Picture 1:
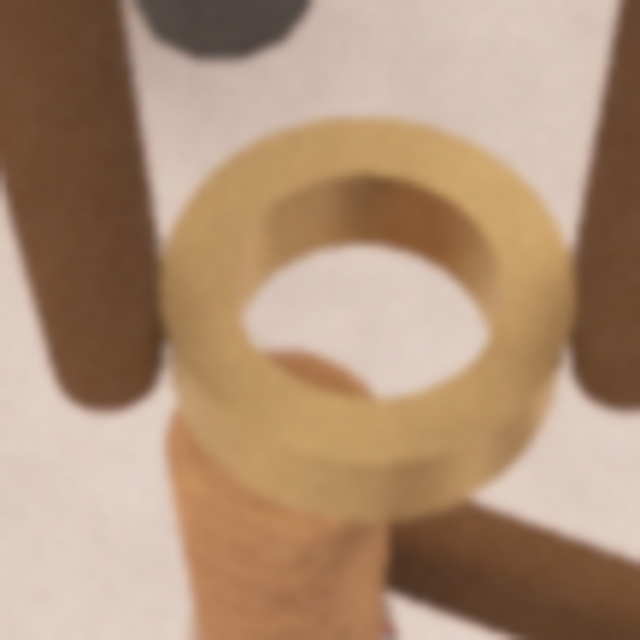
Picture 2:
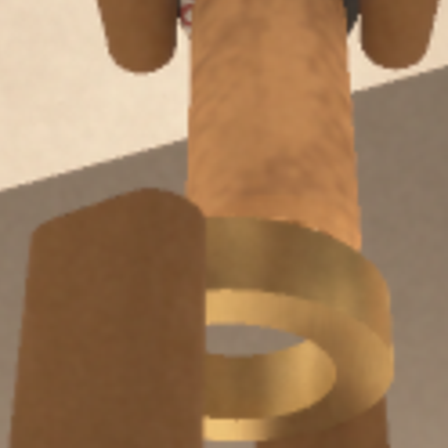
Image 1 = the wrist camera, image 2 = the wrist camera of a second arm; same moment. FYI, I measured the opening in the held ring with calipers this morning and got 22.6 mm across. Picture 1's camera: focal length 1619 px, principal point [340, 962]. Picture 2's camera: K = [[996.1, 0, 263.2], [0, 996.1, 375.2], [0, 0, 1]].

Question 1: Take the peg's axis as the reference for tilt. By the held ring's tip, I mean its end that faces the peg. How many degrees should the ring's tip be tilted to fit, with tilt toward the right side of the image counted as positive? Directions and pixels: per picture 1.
2°

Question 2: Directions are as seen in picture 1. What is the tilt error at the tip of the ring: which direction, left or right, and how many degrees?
Left, 2°
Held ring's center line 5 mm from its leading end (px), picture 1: [366, 313]

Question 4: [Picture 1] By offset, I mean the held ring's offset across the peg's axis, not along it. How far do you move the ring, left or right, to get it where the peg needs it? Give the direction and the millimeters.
8 mm left

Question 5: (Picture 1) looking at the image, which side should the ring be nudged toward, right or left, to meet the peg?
left

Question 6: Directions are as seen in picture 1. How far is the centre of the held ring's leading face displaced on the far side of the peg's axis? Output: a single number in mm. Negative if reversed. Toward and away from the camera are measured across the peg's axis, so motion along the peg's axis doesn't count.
+1
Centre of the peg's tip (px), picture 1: [277, 431]
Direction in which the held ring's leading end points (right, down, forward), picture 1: [-0.03, 0.29, 0.96]
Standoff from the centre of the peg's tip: 11 mm
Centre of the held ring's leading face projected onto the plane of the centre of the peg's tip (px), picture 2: [234, 229]
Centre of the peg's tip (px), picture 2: [273, 260]
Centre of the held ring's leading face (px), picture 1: [364, 351]
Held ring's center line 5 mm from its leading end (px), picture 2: [233, 346]

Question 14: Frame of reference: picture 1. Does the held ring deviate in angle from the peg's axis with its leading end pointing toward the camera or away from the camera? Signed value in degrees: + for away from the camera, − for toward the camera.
0

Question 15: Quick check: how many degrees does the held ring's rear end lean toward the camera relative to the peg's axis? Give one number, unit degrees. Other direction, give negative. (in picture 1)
0
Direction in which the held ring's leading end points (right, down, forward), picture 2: [0.01, -0.89, 0.46]
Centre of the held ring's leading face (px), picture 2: [234, 307]
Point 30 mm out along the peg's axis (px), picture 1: [260, 199]
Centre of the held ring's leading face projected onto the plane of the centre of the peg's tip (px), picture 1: [363, 423]

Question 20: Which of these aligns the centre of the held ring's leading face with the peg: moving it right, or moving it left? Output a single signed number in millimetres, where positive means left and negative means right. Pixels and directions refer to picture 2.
-5

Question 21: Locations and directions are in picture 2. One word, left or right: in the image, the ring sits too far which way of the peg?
left

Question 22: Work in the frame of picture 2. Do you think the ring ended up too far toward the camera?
Yes

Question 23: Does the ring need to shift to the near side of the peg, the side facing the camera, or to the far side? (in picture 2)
far
